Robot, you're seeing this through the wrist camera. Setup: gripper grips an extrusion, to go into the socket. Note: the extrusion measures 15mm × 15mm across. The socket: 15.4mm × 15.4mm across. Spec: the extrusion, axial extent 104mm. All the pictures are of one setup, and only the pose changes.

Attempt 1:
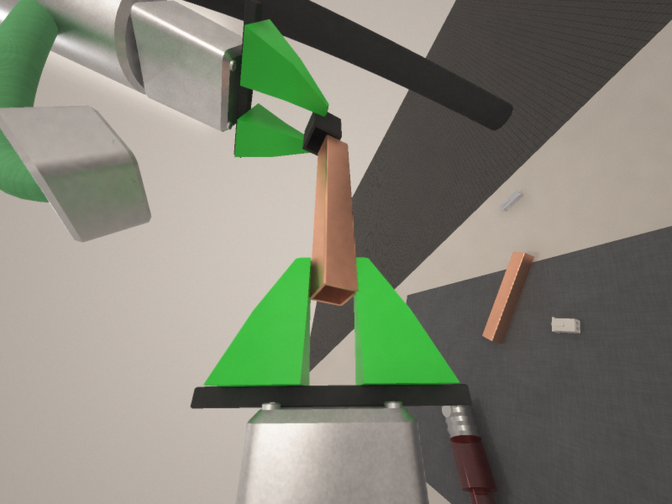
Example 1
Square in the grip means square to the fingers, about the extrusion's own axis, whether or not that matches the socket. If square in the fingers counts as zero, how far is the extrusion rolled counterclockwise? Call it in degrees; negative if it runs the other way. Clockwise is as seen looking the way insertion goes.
-26
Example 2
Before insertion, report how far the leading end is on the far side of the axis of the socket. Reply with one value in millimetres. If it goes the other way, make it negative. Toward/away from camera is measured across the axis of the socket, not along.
3.7
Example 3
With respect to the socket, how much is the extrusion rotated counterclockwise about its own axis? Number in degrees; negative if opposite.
1
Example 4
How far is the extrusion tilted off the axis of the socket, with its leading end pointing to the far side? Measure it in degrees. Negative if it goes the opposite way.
0
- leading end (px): [332, 149]
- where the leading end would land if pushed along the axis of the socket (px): [332, 148]

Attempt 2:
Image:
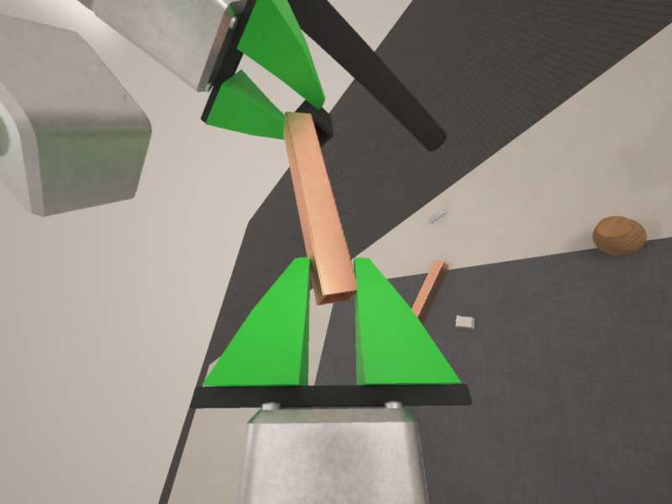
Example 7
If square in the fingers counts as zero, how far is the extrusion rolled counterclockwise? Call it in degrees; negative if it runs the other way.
-14
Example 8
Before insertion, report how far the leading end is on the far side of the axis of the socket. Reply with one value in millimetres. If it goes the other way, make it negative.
-8.6
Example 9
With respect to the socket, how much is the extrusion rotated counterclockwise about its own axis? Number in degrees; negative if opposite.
34
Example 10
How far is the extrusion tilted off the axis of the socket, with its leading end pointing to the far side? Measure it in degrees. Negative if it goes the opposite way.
-7
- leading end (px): [297, 124]
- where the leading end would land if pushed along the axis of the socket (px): [297, 122]

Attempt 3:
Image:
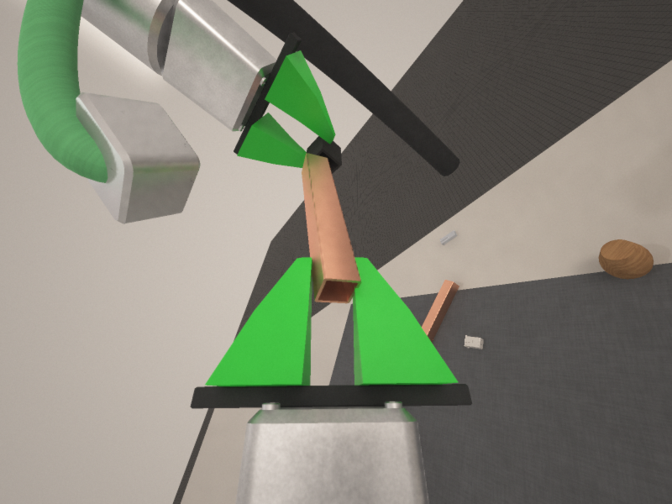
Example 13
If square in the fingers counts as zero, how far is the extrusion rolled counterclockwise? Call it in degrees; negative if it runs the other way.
-17
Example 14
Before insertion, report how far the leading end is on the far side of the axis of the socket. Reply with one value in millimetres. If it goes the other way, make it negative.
-6.4
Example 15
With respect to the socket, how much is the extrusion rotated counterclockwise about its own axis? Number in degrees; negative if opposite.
26
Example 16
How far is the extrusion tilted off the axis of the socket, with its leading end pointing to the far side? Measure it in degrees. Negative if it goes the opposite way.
8
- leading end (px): [314, 166]
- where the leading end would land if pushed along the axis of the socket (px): [315, 156]
